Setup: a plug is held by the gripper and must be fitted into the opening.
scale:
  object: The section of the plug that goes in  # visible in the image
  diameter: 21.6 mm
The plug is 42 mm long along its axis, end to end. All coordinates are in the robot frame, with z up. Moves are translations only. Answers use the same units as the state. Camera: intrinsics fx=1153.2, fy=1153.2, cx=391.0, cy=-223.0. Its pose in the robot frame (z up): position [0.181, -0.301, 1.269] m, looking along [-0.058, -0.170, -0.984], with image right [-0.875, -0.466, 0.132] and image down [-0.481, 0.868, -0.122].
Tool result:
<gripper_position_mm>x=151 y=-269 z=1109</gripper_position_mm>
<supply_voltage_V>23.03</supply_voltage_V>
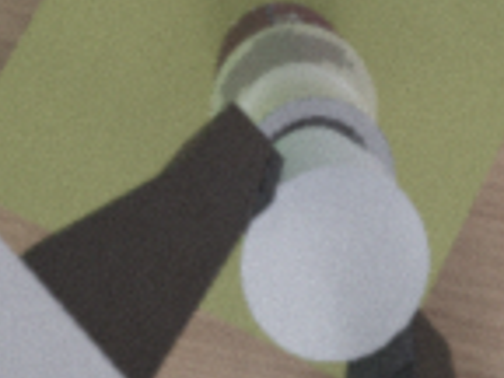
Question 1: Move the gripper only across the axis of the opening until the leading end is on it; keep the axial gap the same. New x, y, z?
x=147 y=-266 z=1109
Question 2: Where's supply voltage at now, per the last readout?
23.03 V
